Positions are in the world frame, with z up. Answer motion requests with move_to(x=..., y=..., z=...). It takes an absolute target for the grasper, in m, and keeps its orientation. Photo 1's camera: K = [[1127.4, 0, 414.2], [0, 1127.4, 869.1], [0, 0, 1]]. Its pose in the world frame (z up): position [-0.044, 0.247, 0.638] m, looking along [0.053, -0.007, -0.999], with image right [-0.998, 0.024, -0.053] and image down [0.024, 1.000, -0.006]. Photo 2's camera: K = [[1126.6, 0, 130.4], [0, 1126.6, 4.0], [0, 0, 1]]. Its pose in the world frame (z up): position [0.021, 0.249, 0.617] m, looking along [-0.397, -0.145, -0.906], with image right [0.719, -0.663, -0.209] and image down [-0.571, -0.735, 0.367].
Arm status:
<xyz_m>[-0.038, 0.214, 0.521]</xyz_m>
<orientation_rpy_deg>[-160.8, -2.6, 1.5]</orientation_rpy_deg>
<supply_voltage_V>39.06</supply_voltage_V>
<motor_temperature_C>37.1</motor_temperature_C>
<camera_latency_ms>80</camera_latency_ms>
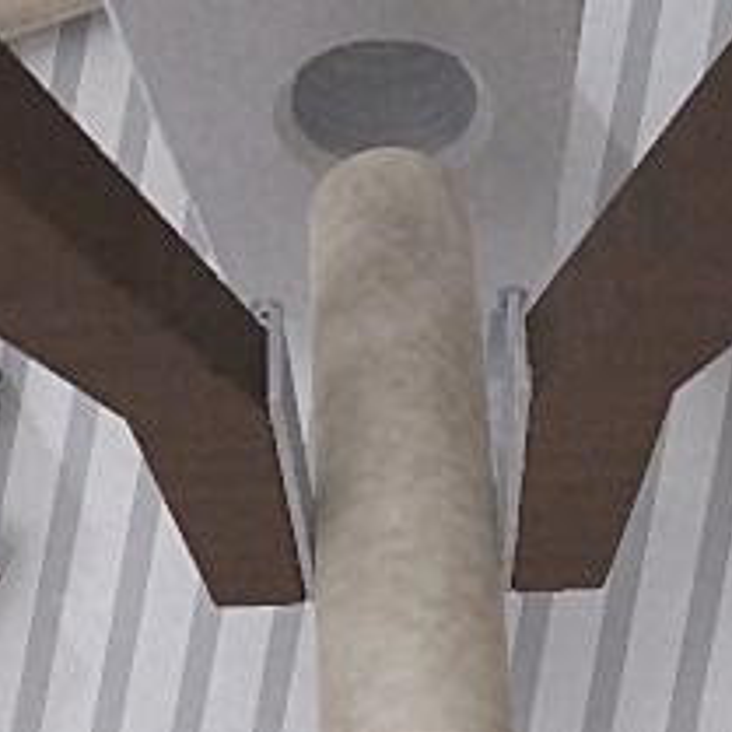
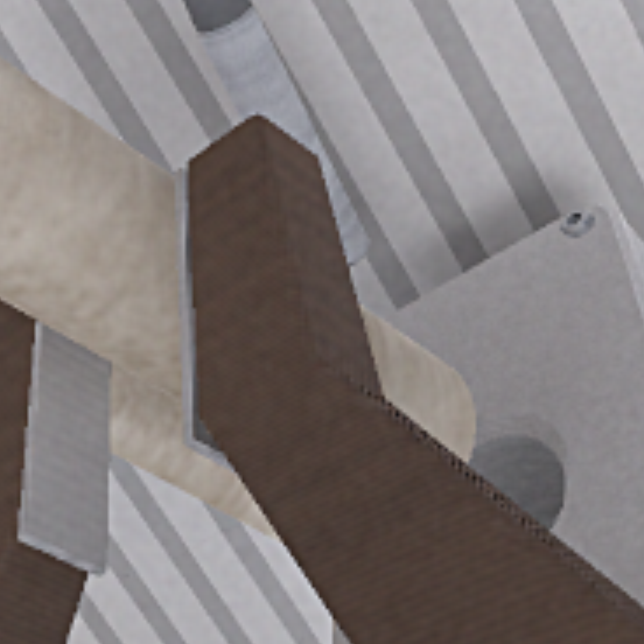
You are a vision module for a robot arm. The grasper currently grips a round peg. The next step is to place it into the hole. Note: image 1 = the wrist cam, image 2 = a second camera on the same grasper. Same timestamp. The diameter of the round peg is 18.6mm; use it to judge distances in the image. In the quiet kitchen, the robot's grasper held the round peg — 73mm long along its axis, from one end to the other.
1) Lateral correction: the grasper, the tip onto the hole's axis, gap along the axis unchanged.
move_to(x=-0.038, y=0.214, z=0.521)
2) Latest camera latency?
80 ms
